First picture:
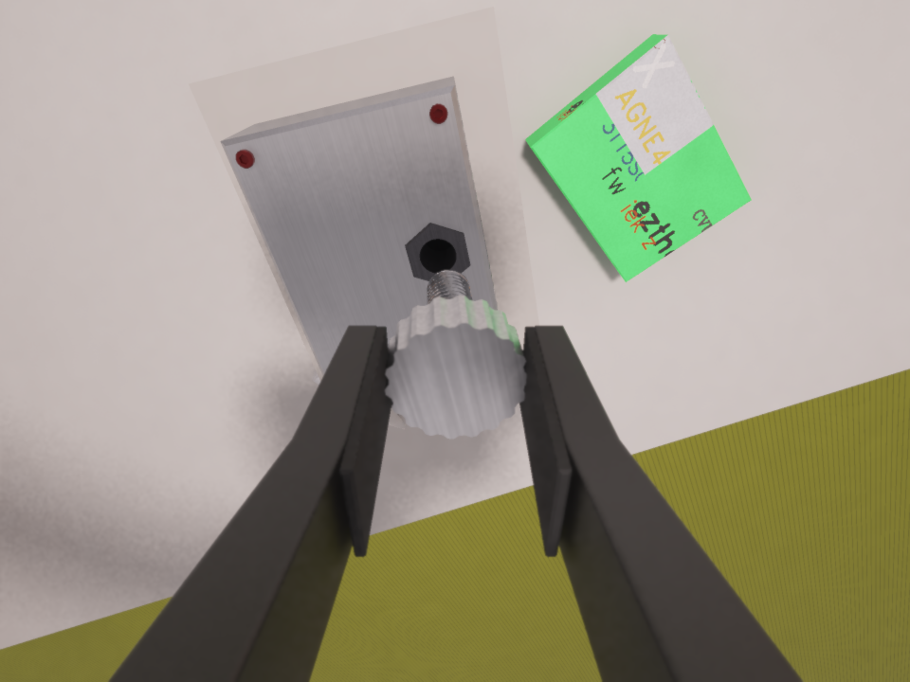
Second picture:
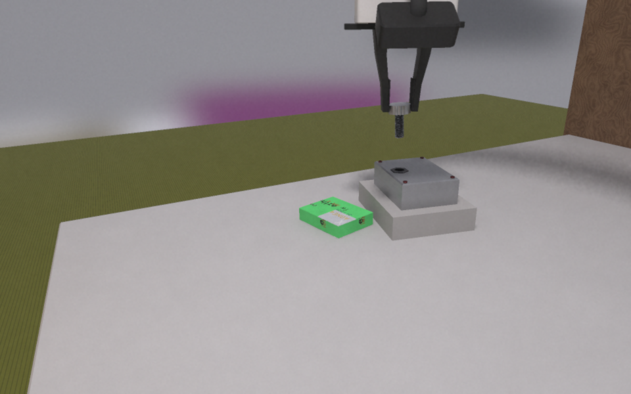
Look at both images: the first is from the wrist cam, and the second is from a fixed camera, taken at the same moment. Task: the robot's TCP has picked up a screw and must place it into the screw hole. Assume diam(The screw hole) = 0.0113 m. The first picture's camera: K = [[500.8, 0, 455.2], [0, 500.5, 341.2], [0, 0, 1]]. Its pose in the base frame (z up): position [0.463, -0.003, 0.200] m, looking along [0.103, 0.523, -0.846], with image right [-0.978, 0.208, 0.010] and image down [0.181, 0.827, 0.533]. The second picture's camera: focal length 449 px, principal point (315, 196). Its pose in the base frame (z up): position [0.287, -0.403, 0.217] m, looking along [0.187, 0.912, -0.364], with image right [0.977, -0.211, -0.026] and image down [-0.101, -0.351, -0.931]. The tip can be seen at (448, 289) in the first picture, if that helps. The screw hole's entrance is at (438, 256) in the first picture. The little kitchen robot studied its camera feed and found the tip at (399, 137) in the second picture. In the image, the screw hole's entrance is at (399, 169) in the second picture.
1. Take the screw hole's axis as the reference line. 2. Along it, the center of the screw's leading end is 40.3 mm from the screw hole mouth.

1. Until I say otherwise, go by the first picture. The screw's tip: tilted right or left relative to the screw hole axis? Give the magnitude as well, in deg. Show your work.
Tip at (448, 289)
30 mm back along its center line: (455, 365)
If it were straight, that would be at (447, 364)
The difference has a component of 7.6 px right
At about 5.69 px/mm, that's 7.6 / 5.69 = 1.3 mm
Its tail end leans asin(1.3 / 30) = 2° that way, so its tip points left
Final answer: Left, 2 deg

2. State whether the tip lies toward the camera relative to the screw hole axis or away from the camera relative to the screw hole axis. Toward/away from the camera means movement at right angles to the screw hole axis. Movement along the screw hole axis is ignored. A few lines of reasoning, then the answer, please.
The first picture: tip at (448, 289), screw hole at (438, 256)
The second picture: tip at (399, 137), screw hole at (399, 169)
Let g be the gap along the axis, d the offset away from the first picture's camera, and s the offset to the right in the first picture
s ≈ 2.9 mm
In the first picture it looks 7.2 mm out along the axis: 0.38 g + 0.92 d - 0.02 s = 7.2
In the second picture it looks 35.5 mm out along the axis: 0.95 g + 0.3 d - 0.04 s = 35.5
Solving: g = 40.2 mm, d = -8.7 mm
Final answer: Toward
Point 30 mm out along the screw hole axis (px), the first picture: (435, 302)
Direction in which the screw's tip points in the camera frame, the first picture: [-0.05, -0.53, 0.84]
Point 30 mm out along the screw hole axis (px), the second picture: (400, 144)
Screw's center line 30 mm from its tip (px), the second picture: (399, 109)
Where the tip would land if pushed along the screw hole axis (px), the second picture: (397, 172)
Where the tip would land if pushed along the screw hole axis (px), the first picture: (448, 228)

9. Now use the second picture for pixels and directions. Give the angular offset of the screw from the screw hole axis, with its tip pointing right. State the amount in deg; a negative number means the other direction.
3
